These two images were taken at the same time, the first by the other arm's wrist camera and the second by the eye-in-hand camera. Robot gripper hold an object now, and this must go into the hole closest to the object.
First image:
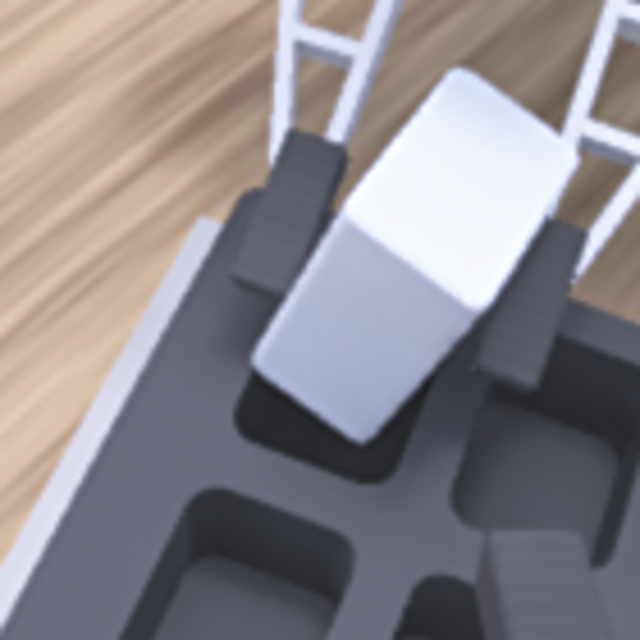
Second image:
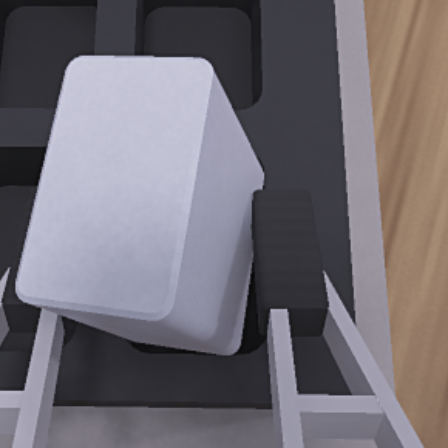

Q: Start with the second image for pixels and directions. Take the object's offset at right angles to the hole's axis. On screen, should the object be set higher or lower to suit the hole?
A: higher
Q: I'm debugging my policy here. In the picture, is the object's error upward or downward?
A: Downward
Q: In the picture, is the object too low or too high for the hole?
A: It's too low in the picture.
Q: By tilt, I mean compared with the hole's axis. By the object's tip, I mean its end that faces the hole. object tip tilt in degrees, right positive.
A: 15
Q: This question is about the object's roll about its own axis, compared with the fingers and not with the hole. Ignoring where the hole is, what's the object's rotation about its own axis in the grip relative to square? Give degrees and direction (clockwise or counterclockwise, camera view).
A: 9° clockwise
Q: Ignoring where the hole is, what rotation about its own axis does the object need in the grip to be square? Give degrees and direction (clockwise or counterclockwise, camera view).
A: 9° counterclockwise
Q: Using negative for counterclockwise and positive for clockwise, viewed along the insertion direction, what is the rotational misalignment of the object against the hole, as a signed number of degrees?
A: +9°
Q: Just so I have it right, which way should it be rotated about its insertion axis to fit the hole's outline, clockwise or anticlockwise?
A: Anticlockwise
